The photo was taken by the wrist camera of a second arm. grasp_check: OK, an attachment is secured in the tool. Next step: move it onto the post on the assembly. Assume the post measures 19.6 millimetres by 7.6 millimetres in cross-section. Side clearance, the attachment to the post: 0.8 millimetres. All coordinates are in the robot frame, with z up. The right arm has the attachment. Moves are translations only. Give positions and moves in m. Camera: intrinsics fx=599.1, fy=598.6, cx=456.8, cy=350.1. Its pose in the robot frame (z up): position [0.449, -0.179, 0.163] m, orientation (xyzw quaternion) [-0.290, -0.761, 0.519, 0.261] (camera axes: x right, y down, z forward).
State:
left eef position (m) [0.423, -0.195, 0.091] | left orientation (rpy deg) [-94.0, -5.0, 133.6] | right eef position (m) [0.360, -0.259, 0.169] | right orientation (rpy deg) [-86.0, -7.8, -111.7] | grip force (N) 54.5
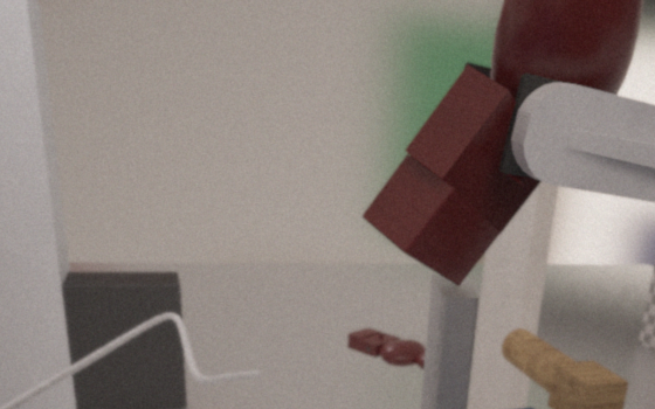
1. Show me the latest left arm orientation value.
[-94.0, -5.0, 133.6]
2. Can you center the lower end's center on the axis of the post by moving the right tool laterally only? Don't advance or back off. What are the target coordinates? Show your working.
Now at [0.360, -0.259, 0.169]
Move by [-0.011, 0.001, 0.000]
x: 0.360 - 0.011 = 0.349
y: -0.259 + 0.001 = -0.258
z: 0.169 + 0.000 = 0.169
Answer: [0.349, -0.258, 0.169]
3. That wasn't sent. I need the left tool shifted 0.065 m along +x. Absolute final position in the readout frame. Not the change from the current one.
[0.488, -0.195, 0.091]
